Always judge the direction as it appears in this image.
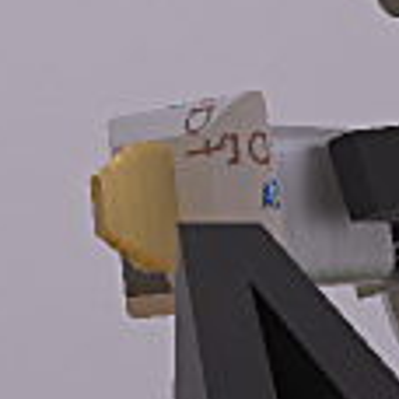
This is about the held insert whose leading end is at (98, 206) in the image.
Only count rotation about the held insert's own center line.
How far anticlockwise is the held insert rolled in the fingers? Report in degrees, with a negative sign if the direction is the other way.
-11

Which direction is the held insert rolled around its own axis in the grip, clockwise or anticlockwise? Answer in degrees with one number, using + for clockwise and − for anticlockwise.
11
